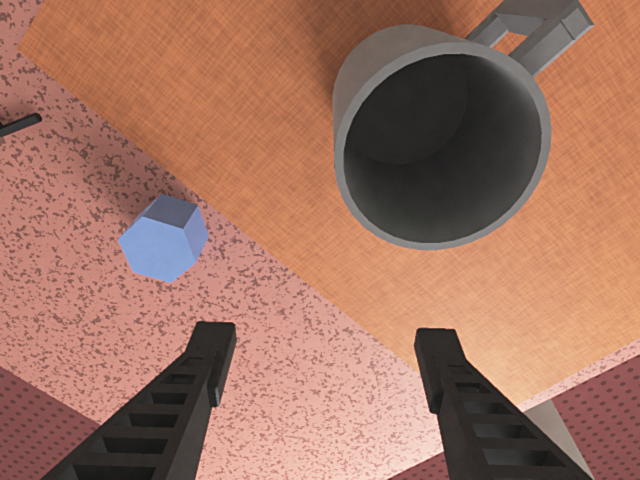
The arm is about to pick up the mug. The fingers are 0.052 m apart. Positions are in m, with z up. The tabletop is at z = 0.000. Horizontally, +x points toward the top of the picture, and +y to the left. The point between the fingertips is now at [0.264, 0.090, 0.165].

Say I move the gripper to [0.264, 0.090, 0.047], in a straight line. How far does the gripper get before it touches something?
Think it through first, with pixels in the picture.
Path of the gripper's tip: [325, 334] to [327, 183]
Height above the table: 0.165 m to 0.047 m
After 0.062 m, a finger hits the mug at [412, 242].
Answer: About 0.062 m

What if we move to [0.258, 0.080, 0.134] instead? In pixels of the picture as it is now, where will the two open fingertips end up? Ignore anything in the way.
[282, 288] and [426, 293]

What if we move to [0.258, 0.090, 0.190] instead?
[219, 421] and [429, 427]

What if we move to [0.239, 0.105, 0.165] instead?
[198, 391] and [360, 396]

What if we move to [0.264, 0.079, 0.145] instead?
[281, 292] and [439, 297]

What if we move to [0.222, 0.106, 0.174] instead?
[195, 450] and [357, 455]

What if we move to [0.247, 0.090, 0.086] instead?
[271, 245] and [381, 248]

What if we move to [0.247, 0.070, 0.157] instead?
[307, 358] and [467, 363]

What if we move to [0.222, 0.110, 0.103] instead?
[228, 311] and [339, 314]
